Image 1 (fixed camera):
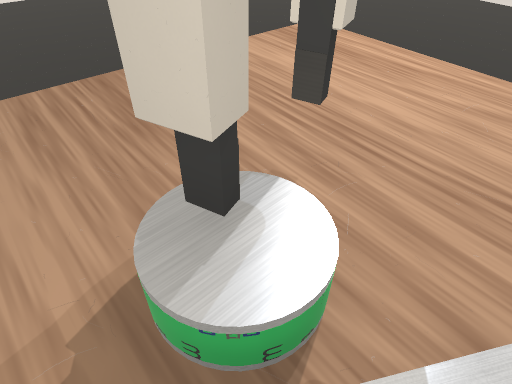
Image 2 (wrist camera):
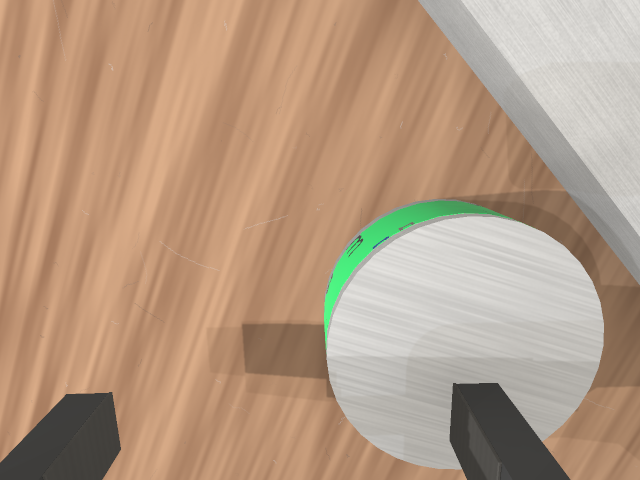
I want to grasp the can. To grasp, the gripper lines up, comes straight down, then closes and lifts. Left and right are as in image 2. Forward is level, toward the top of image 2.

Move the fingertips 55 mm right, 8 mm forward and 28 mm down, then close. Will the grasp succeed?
Yes
